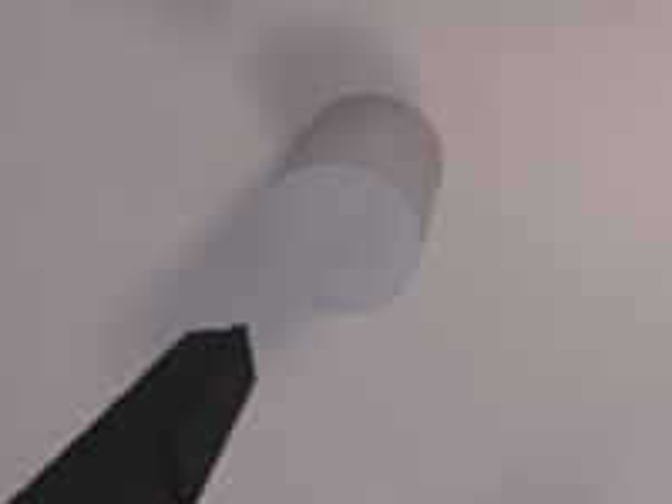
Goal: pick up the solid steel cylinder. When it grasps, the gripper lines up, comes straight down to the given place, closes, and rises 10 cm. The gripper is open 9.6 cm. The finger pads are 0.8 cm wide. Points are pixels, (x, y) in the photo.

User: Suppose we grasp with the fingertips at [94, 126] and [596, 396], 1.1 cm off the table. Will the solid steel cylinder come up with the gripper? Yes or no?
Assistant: No
